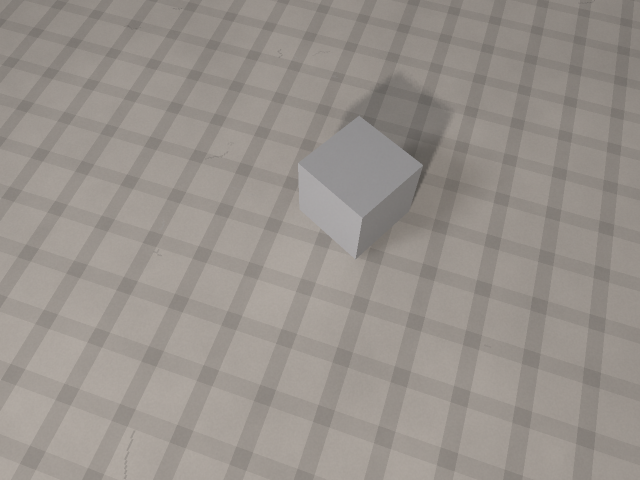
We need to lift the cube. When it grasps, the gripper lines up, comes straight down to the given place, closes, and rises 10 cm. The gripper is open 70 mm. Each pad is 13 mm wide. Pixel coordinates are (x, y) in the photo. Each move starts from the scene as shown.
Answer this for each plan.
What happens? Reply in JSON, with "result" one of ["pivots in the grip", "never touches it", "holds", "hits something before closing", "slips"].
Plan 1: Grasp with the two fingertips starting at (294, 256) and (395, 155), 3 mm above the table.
{"result": "holds"}
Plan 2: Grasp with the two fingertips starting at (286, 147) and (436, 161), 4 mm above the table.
{"result": "slips"}
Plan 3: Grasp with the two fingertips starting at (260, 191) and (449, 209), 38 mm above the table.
{"result": "never touches it"}
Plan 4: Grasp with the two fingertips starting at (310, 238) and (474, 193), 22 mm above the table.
{"result": "slips"}
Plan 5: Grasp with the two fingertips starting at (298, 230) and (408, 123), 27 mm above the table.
{"result": "holds"}
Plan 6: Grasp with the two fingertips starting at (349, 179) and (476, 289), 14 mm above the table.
{"result": "hits something before closing"}
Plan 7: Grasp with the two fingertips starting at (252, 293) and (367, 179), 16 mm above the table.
{"result": "hits something before closing"}
